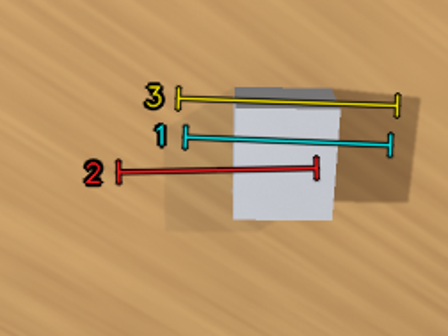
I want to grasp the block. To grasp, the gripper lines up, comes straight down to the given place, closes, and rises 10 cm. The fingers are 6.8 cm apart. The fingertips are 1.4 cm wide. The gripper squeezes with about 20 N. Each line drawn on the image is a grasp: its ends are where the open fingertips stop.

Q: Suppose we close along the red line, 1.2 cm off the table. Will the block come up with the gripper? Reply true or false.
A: false
